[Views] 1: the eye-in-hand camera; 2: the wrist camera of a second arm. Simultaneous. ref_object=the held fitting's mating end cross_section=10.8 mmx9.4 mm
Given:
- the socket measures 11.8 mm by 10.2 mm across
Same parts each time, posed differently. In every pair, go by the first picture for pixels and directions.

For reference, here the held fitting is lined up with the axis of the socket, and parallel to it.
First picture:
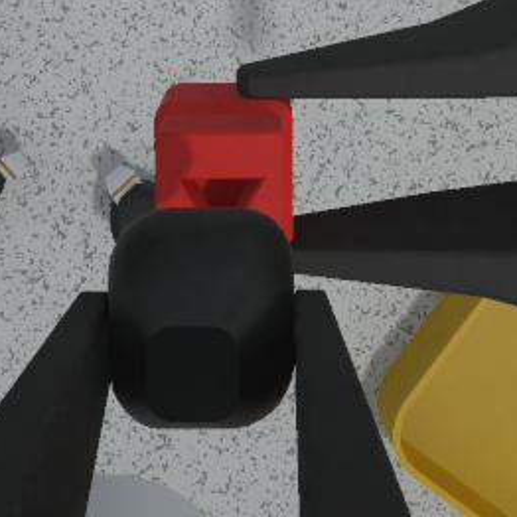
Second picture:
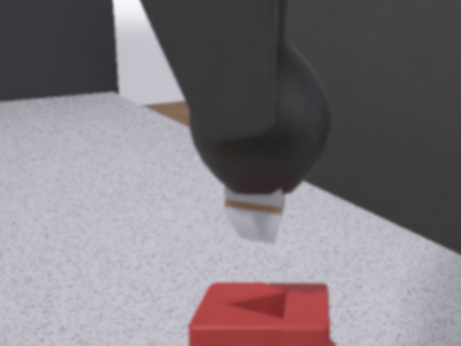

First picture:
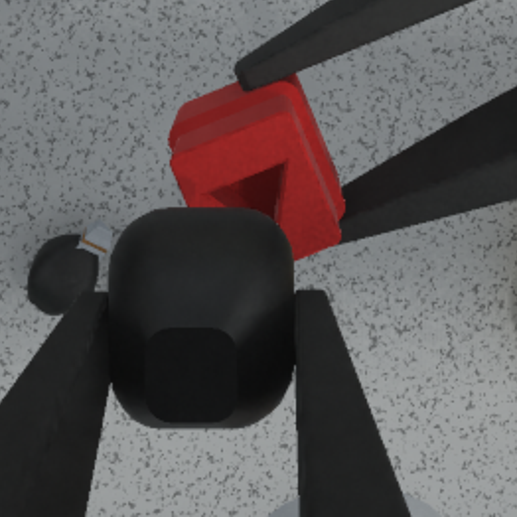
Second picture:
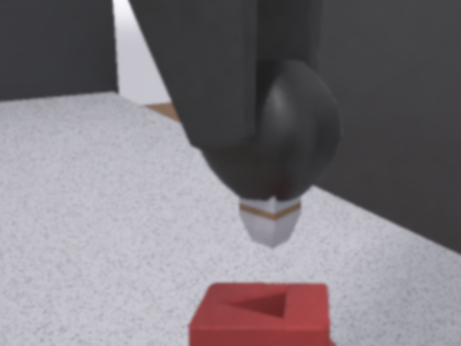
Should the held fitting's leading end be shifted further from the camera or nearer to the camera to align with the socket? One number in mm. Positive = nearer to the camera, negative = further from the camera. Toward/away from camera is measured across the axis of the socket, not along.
+1.6
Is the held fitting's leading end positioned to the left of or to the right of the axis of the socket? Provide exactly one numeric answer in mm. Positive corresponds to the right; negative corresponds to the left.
-4.8
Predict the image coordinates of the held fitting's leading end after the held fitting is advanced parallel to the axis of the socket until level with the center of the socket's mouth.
(220, 208)
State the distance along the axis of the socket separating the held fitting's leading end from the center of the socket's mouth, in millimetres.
8.1 mm
